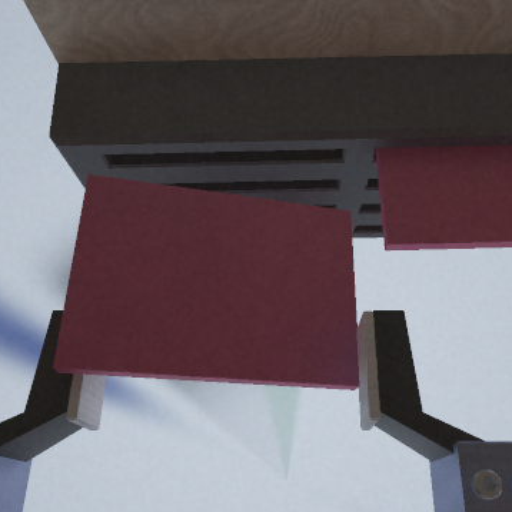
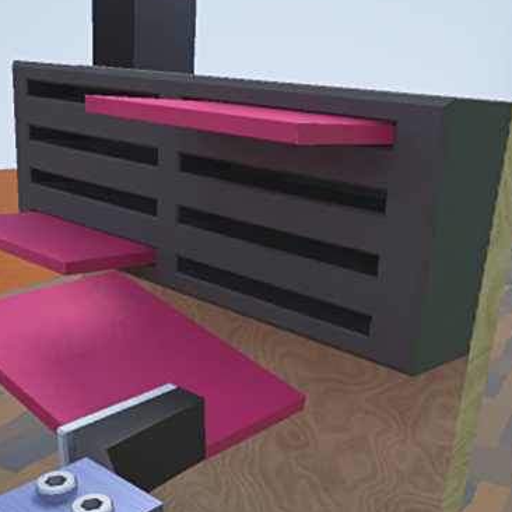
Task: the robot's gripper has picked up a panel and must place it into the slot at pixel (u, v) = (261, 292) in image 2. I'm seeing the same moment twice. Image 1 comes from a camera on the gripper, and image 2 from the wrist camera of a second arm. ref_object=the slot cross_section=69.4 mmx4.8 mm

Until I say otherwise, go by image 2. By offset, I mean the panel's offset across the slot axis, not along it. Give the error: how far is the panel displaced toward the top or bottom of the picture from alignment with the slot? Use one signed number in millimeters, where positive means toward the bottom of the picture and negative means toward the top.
+7 mm
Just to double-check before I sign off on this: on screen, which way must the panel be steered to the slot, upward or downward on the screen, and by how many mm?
Upward, 7 mm
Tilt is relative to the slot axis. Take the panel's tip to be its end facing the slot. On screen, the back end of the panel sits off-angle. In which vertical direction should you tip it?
Up
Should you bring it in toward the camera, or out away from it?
In toward the camera
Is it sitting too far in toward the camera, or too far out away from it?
Too far out away from it
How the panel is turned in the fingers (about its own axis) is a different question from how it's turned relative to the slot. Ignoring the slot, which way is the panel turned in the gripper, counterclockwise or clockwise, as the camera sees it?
It's turned clockwise in the gripper.
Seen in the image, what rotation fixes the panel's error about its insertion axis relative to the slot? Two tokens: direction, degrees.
anticlockwise 12.6
